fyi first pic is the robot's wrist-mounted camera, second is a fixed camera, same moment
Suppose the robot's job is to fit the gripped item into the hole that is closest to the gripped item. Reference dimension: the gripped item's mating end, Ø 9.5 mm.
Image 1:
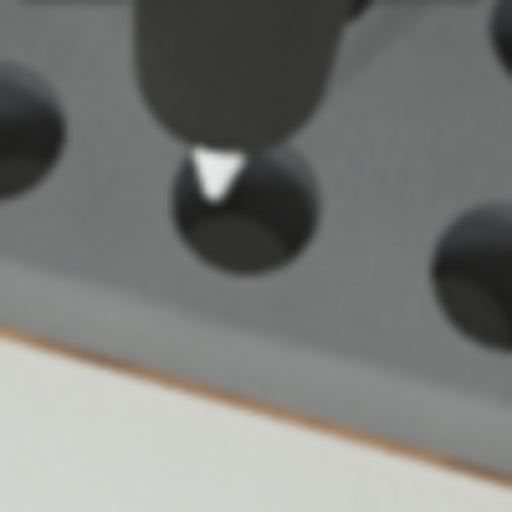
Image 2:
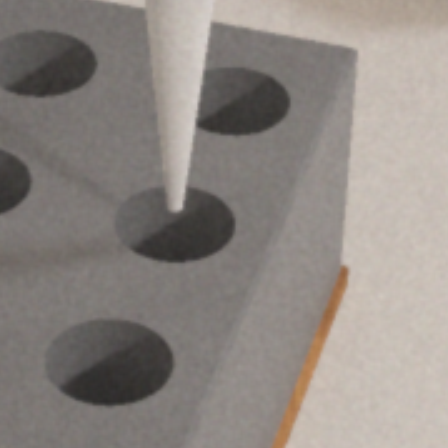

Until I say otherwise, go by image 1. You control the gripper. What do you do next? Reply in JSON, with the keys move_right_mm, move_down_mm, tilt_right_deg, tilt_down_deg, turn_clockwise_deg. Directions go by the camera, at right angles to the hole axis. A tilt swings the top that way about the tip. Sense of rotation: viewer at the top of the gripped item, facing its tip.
{"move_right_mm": 3.5, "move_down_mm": 0.1, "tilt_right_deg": 0, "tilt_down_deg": 0, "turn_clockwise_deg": 0}

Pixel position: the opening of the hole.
[246, 202]

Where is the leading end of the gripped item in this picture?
[214, 187]

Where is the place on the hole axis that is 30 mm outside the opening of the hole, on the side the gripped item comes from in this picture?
[263, 117]

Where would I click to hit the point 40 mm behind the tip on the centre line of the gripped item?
[232, 58]

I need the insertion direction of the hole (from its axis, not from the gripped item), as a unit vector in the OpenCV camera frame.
[0.00, 0.33, 0.94]

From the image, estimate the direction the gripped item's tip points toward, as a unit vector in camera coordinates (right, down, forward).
[0.00, 0.33, 0.94]

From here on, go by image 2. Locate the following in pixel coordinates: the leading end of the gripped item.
[174, 207]

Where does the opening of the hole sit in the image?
[174, 223]

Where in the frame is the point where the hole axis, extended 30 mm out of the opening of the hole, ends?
[178, 33]

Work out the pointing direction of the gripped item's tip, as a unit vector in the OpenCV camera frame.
[-0.04, 0.74, 0.67]

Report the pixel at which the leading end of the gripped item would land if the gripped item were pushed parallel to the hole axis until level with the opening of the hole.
[174, 240]

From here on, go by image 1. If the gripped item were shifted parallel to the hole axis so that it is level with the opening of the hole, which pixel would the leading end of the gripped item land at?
[212, 201]
